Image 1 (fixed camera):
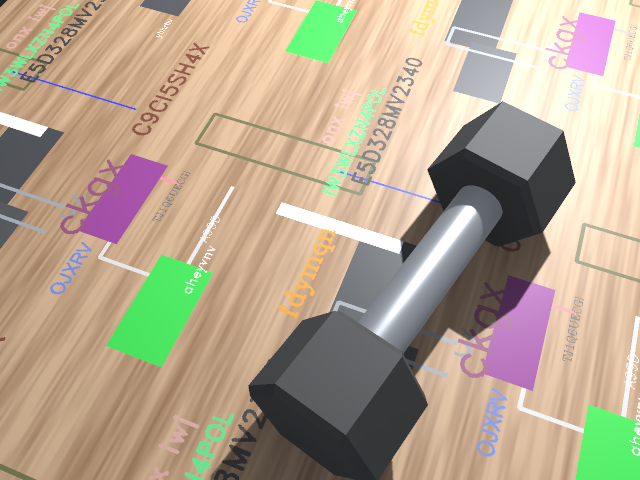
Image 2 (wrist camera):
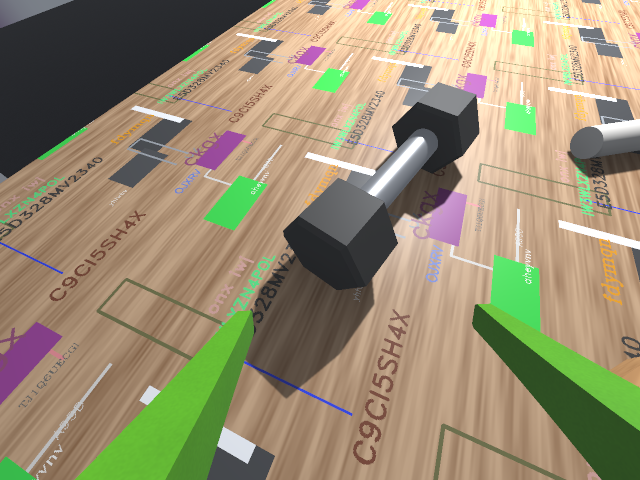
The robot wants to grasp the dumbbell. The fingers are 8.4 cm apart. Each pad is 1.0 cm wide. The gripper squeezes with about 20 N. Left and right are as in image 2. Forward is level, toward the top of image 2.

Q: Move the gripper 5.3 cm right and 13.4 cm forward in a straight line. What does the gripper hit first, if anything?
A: Nothing
